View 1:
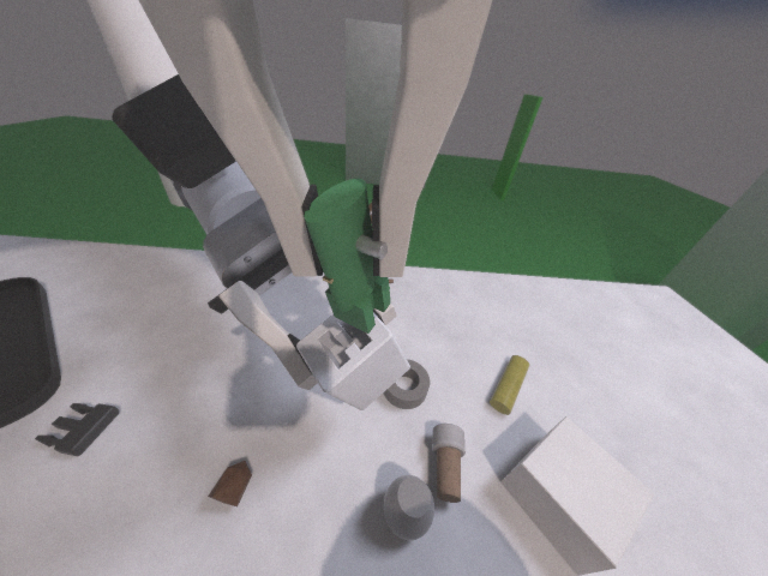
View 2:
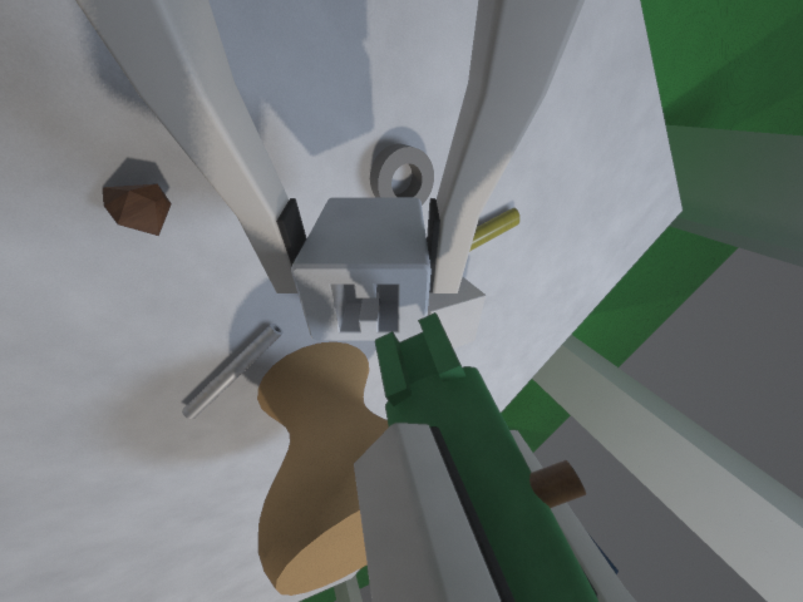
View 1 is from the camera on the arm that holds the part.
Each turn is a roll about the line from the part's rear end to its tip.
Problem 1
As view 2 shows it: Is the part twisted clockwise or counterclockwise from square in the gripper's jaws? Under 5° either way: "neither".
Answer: clockwise
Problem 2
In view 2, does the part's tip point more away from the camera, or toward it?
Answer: away
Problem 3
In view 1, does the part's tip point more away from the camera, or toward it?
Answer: away
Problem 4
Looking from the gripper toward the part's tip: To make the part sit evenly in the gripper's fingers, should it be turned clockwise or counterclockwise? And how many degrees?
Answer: counterclockwise, 31°
